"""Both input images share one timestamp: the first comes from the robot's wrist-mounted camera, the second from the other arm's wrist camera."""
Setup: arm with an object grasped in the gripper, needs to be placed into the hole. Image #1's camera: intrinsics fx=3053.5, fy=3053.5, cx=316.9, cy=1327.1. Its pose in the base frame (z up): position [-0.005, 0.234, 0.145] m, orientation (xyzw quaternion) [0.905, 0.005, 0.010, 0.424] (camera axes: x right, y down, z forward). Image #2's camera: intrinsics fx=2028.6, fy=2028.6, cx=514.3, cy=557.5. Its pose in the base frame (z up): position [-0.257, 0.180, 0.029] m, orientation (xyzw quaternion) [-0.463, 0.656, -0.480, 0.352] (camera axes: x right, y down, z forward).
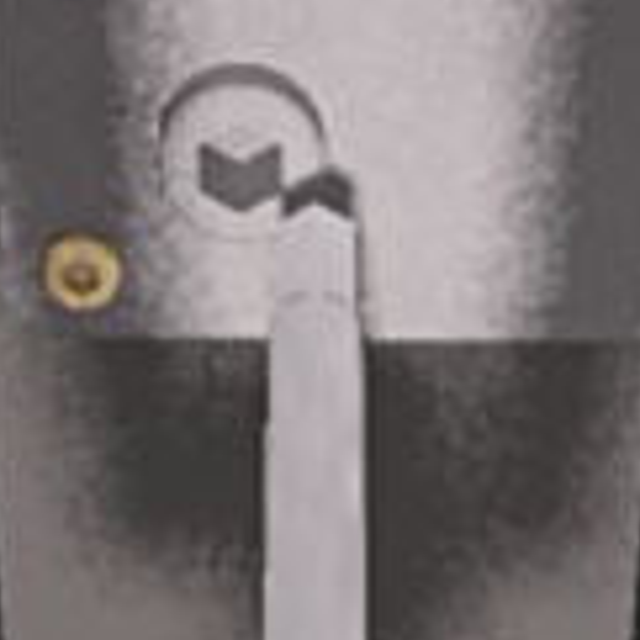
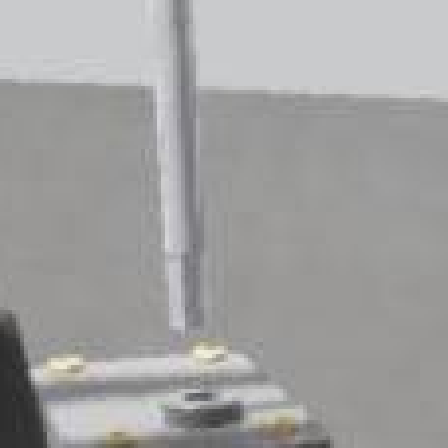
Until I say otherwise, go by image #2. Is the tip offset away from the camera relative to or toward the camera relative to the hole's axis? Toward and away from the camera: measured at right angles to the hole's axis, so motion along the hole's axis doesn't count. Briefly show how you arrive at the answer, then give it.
Image #2: tip at (191, 329), hole at (201, 396)
Image #1: tip at (315, 240), hole at (241, 169)
Let g be the gap along the axis, d the offset away from image #2's camera, and s the offset to the right in image #2
s ≈ -0.7 mm
In image #2 it looks 8.6 mm out along the axis: 0.98 g + 0.21 d = 8.6
In image #1 it looks 4.4 mm across the axis (right is positive): 0.99 d - 0.16 s = 4.4
Solving: g = 7.8 mm, d = 4.3 mm
Answer: away
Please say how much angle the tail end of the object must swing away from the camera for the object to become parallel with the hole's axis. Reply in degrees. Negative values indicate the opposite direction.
1
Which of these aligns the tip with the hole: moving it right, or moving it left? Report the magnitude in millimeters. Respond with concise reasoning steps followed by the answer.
Tip at (191, 329), hole at (201, 396)
Gap along the axis ≈ 7.9 mm
Pushed straight in, it lands at (195, 389)
Its miss has a component of 5.9 px left
Scale that way ≈ 7.94 px/mm
Offset = 5.9 / 7.94 = 0.7 mm
Answer: right, 0.7 mm
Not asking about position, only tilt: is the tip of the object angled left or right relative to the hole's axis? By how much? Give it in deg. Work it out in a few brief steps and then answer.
Tip at (191, 329)
30 mm back along its center line: (176, 88)
If it were straight, that would be at (175, 87)
The difference has a component of 0.7 px right
At about 8.24 px/mm, that's 0.7 / 8.24 = 0.1 mm
Its tail end leans asin(0.1 / 30) = 0° that way
Answer: 0°
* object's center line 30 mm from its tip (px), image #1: (315, 552)
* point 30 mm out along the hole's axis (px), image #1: (239, 462)
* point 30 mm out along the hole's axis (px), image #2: (186, 156)
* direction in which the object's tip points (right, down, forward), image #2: [0.01, 0.95, 0.30]
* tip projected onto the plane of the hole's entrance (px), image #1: (313, 169)
